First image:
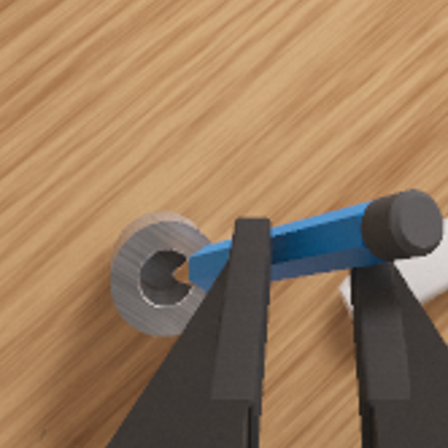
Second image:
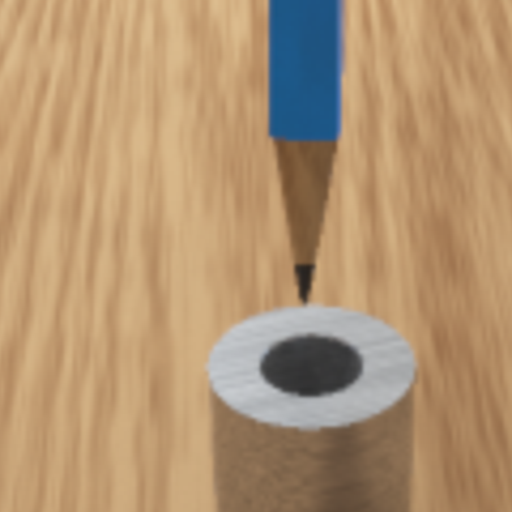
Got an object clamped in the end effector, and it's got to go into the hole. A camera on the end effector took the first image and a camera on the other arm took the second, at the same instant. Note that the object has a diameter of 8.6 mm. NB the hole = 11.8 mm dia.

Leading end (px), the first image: [171, 276]
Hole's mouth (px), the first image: [166, 278]
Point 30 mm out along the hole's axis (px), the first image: [176, 303]
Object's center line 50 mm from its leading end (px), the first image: [278, 253]
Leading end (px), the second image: [304, 303]
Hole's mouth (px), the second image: [311, 364]
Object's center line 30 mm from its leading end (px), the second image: [306, 37]
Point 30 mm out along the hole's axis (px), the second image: [308, 135]
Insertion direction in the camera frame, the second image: [0.00, 0.81, 0.59]
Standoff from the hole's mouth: 7.5 mm
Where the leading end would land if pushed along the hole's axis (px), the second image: [305, 357]
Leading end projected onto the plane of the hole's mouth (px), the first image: [169, 271]

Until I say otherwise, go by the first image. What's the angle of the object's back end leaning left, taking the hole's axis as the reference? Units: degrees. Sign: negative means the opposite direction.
-17

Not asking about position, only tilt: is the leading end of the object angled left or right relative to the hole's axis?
Left

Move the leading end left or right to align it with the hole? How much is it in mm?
Left, 0.6 mm

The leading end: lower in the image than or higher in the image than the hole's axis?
Higher

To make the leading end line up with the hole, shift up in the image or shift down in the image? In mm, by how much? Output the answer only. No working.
Down, 1.4 mm

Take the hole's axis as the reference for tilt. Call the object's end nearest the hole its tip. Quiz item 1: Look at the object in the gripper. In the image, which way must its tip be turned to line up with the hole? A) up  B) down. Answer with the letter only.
A

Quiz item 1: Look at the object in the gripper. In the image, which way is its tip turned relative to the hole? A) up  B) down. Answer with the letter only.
B
